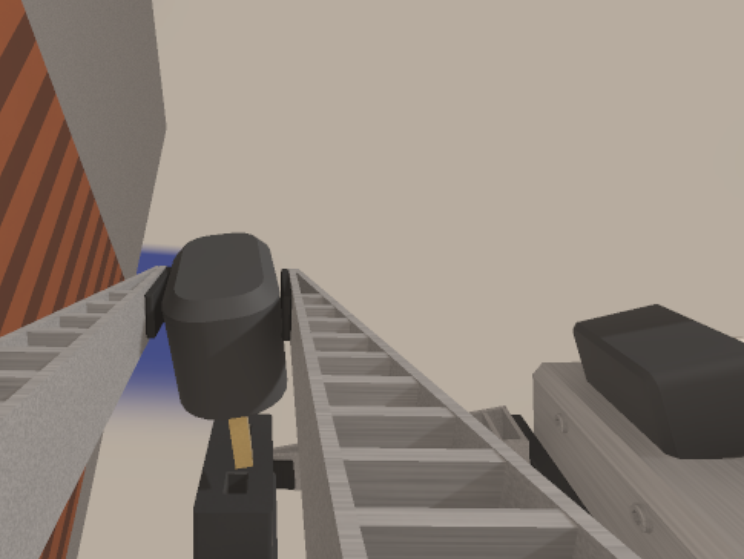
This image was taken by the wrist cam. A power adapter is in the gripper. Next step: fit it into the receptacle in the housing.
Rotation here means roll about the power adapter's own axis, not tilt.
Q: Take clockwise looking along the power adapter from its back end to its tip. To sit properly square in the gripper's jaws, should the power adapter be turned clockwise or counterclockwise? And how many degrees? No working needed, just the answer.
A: Clockwise, 5.7°
